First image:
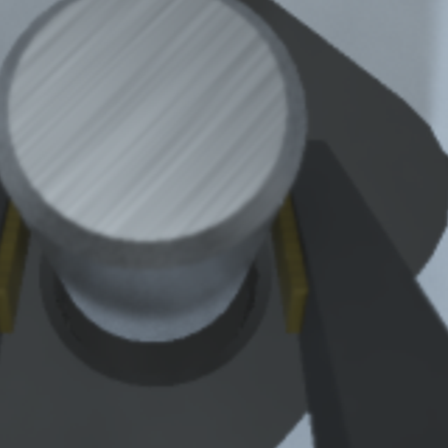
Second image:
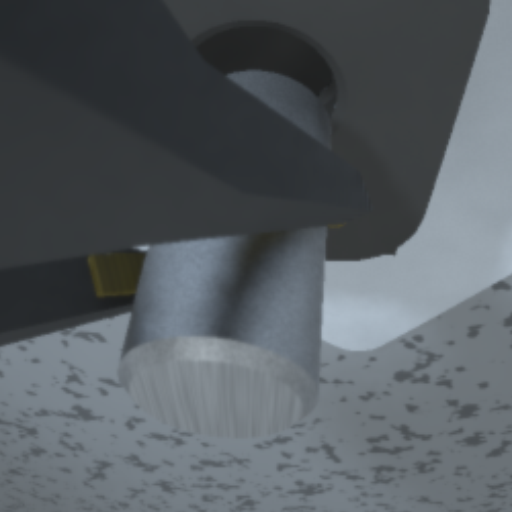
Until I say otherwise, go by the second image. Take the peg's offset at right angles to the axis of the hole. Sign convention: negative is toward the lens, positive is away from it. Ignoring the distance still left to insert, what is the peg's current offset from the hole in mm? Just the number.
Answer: 0.9

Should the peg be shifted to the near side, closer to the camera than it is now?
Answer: Yes

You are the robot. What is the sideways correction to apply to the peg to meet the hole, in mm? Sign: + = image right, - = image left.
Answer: -1.6 mm
